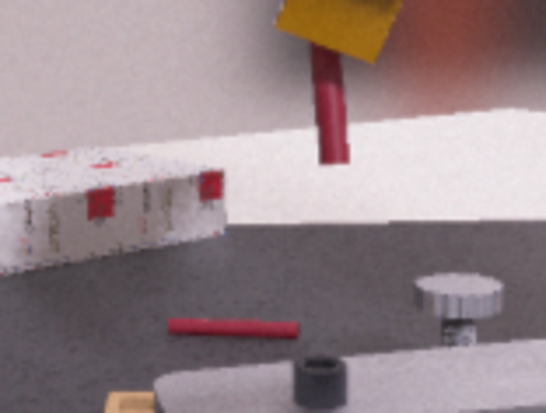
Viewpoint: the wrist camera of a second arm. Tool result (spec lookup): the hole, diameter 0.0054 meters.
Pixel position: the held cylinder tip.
(335, 165)
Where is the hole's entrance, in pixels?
(320, 362)
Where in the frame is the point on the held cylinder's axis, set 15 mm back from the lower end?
(327, 72)
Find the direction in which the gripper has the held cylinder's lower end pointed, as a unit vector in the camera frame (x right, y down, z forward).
[0.10, 0.99, 0.04]
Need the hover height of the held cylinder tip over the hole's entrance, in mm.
33.6 mm
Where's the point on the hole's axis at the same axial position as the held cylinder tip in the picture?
(318, 166)
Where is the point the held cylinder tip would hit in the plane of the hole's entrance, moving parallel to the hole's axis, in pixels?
(335, 360)
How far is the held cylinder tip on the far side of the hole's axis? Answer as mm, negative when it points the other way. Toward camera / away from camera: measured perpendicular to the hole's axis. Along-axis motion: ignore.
1.1
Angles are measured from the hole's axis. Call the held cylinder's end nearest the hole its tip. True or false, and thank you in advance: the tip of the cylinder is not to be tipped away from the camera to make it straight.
False
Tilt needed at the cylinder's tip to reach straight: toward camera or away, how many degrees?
Away, 10°
